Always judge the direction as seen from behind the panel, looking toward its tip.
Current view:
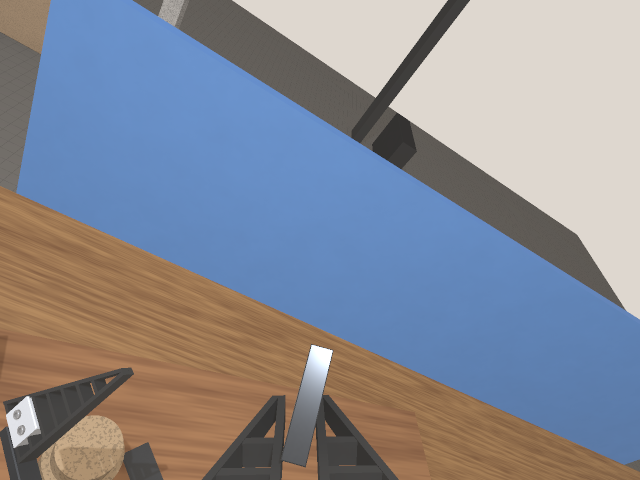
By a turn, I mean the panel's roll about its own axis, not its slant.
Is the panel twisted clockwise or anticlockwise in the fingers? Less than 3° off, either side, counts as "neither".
Clockwise
